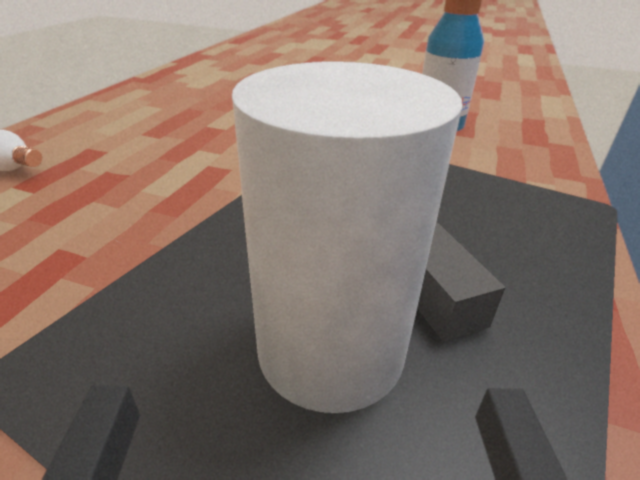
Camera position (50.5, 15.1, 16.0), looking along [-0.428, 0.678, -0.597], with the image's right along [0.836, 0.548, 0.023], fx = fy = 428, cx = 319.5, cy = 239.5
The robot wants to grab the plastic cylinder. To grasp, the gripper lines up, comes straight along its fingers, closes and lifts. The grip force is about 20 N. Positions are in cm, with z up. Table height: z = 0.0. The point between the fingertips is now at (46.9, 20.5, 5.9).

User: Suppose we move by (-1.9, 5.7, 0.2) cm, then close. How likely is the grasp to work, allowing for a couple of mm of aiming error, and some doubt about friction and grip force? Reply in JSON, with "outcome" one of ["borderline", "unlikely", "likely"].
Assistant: {"outcome": "borderline"}

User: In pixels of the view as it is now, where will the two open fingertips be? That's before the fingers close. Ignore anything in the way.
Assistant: (232, 255) and (477, 258)

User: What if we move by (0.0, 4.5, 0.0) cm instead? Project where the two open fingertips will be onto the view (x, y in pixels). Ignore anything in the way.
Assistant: (249, 300) and (519, 303)
